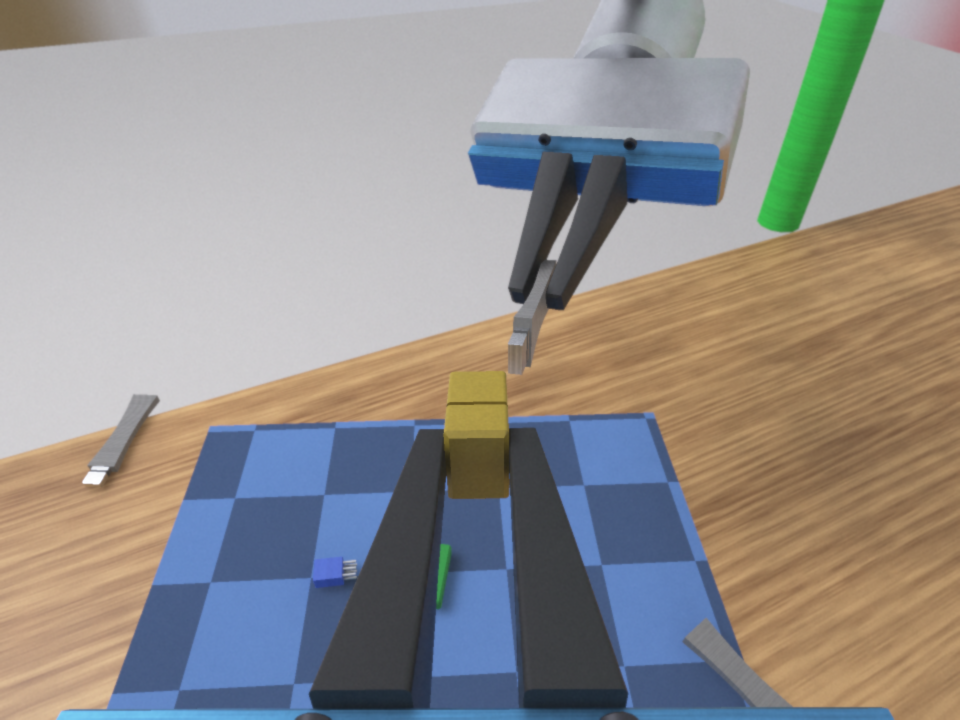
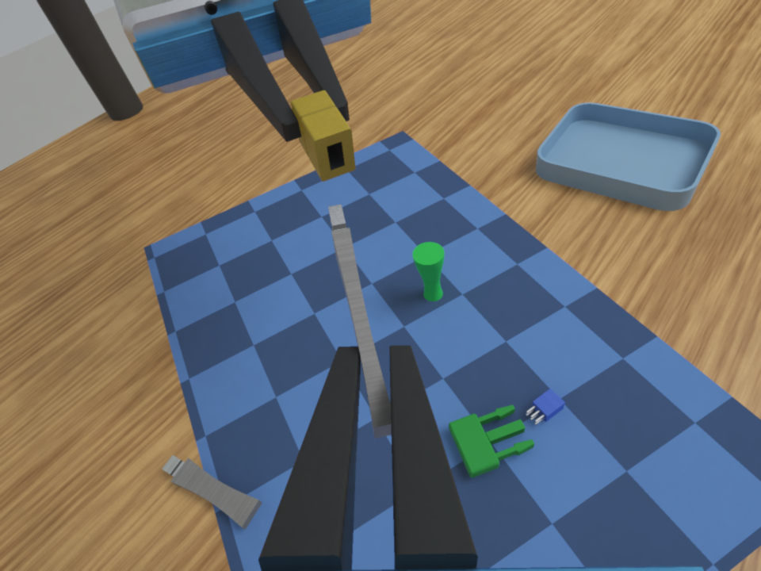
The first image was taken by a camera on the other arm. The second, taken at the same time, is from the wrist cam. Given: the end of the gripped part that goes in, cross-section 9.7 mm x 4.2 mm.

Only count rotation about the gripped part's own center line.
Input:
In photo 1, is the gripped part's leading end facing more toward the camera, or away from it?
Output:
toward
